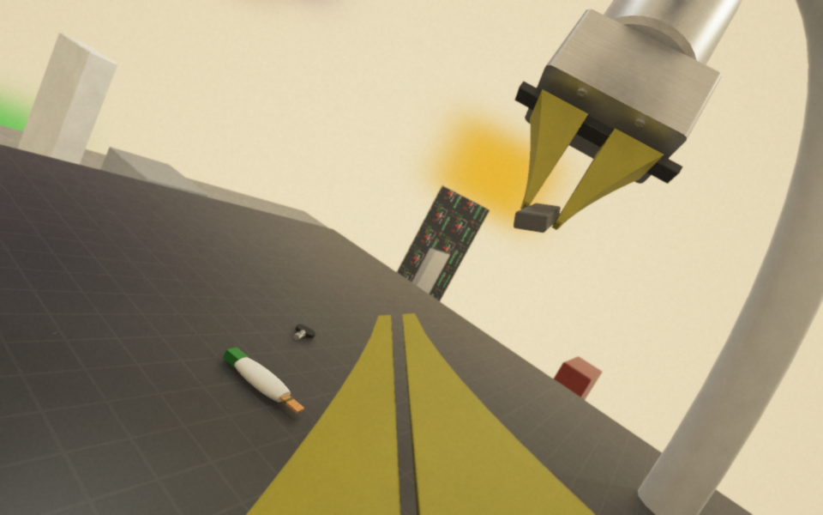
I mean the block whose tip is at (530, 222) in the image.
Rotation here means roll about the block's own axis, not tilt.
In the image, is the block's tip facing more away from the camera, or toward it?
toward
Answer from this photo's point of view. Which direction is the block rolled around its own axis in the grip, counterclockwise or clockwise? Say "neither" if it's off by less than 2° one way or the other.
counterclockwise
